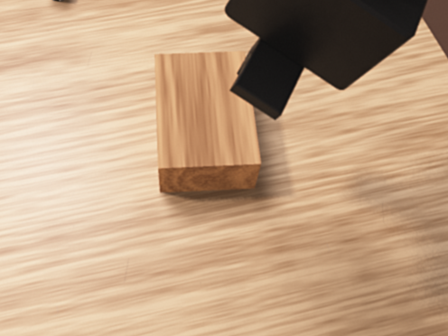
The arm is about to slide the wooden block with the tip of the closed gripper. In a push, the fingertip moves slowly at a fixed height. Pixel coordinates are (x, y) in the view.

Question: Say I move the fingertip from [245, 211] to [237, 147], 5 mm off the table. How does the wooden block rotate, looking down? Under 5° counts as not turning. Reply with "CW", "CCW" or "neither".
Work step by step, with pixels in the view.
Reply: In the view, it goes mostly up.
The center of mass is at [203, 119]. Projected to the push's height, it's at [202, 129].
The push's line passes right of the center of mass.
Pushing up, right of the center of mass, turns it counterclockwise.
Answer: CCW
